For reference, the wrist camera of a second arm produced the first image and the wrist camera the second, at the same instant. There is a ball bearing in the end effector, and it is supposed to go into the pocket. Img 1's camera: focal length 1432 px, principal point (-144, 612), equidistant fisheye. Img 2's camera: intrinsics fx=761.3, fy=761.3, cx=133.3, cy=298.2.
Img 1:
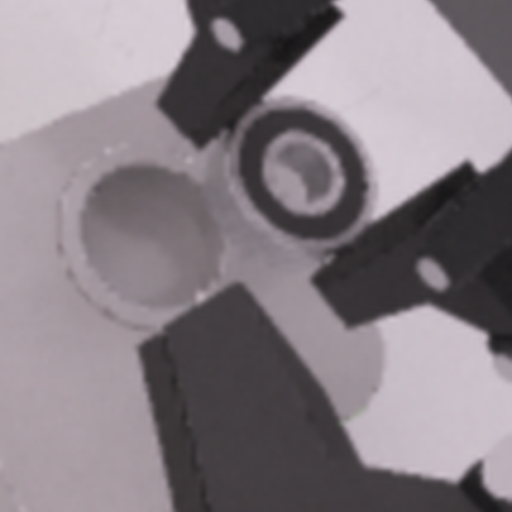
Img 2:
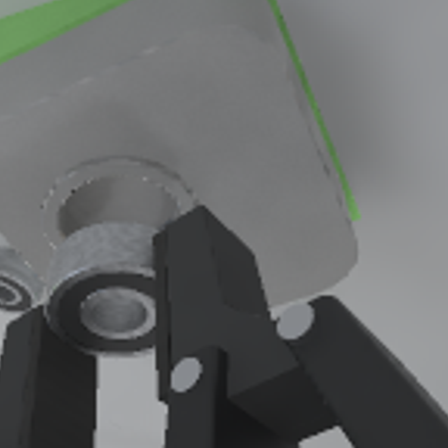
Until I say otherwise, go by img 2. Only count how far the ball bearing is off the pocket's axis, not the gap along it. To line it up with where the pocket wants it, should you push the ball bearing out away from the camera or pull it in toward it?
Push out
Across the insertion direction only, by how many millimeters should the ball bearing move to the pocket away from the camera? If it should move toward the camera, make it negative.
+11.3 mm
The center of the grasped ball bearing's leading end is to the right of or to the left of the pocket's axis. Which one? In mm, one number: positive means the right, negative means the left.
0.0
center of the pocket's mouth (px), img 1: (154, 234)
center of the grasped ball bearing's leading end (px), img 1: (279, 192)
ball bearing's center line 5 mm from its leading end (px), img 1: (292, 181)
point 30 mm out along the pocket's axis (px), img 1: (222, 170)
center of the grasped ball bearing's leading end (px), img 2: (120, 273)
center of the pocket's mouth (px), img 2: (120, 224)
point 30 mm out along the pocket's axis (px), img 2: (119, 343)
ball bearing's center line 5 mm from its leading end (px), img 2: (119, 296)
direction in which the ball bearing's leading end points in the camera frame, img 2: [0.00, -0.75, 0.66]
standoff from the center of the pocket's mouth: 24.1 mm
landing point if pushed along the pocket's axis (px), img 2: (121, 180)
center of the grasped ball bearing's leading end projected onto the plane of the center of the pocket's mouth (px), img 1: (220, 241)
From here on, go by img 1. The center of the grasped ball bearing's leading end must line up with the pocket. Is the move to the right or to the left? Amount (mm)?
11.3 mm left
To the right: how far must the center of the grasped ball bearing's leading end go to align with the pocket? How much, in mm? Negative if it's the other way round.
-11.3
